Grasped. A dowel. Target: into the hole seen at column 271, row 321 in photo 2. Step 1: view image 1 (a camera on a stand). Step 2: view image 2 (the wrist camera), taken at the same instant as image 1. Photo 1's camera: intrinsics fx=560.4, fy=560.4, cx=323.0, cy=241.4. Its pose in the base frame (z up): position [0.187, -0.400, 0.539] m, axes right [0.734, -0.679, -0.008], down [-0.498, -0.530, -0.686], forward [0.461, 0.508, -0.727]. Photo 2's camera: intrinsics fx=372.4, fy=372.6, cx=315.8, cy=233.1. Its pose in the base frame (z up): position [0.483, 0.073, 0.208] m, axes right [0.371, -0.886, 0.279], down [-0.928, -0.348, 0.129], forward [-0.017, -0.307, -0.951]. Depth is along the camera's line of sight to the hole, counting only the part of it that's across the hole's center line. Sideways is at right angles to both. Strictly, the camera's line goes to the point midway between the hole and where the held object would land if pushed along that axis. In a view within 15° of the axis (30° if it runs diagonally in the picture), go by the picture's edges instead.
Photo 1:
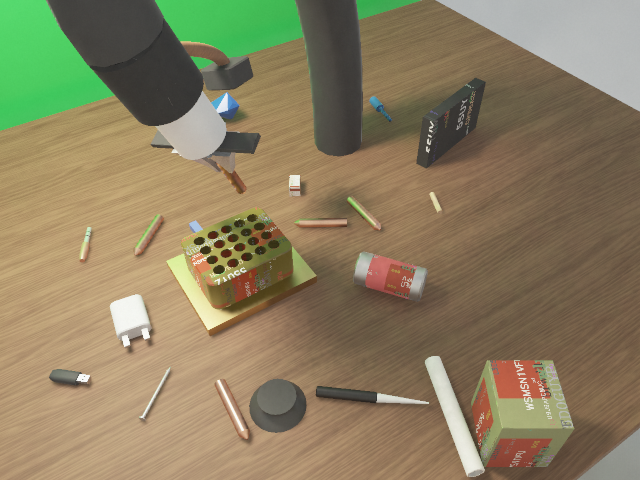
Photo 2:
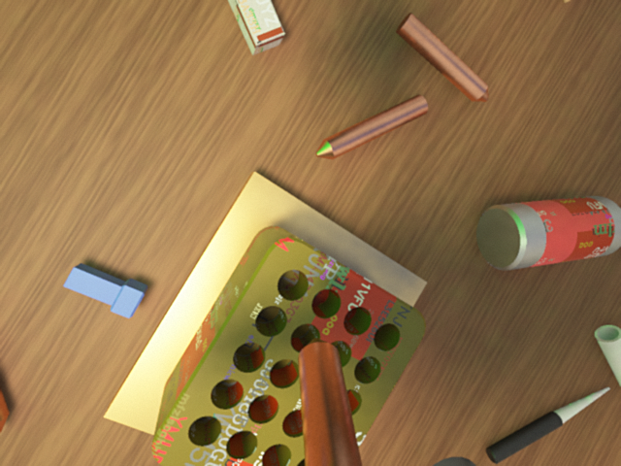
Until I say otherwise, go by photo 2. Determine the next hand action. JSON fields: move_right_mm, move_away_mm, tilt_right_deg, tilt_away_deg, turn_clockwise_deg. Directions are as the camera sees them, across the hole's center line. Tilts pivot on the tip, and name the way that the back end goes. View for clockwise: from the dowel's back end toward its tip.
{"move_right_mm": -10.4, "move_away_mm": 5.2, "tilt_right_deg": 17, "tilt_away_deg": -12, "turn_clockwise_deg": 0}
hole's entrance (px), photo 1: (239, 223)
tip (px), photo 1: (244, 193)
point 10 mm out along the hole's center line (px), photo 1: (238, 217)
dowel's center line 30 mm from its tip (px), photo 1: (233, 177)
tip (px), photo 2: (316, 341)
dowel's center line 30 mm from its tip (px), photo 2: (328, 427)
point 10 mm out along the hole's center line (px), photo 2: (275, 330)
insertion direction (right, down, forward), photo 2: [-0.28, -0.13, 0.95]
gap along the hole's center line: 44.6 mm
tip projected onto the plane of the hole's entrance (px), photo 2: (287, 298)
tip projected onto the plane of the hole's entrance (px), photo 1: (248, 220)
